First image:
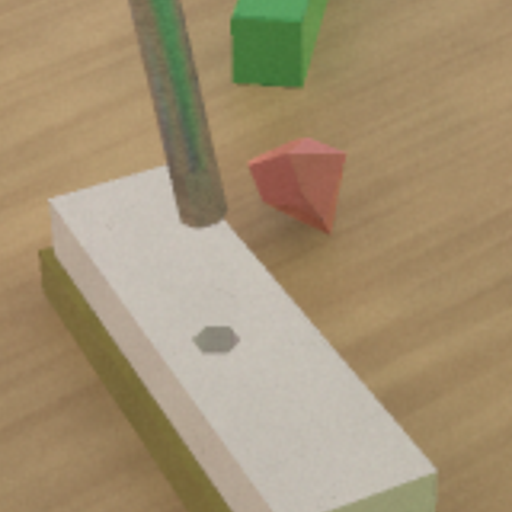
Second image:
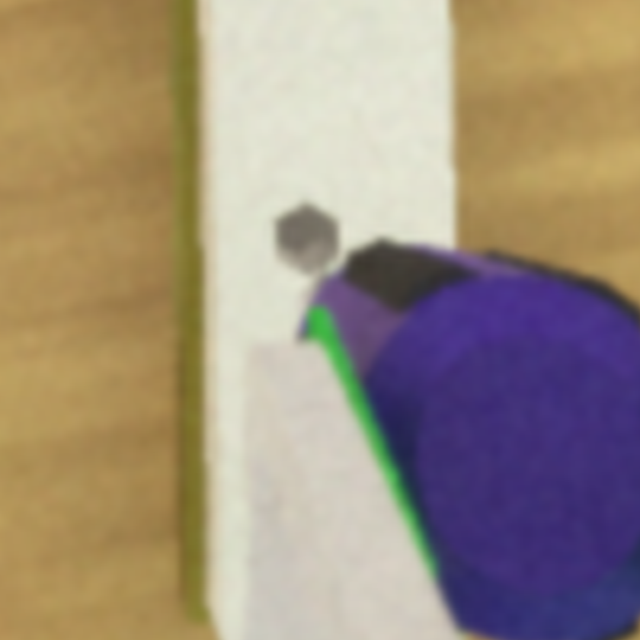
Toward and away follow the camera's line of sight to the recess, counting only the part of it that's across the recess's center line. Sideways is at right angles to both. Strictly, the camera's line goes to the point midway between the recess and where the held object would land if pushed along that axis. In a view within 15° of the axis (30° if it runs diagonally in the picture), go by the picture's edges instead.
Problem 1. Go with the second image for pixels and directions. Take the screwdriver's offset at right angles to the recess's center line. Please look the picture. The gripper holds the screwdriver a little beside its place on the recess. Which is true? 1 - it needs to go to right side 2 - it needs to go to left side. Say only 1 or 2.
1

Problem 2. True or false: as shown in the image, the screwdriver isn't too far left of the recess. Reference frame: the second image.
False

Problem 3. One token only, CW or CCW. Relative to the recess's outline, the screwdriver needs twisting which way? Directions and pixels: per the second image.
CW

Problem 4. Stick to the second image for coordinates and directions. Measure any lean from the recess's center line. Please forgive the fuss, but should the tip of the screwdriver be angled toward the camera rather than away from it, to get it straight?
Yes

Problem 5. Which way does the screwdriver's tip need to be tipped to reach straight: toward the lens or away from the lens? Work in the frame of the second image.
Toward the lens, by 14°.
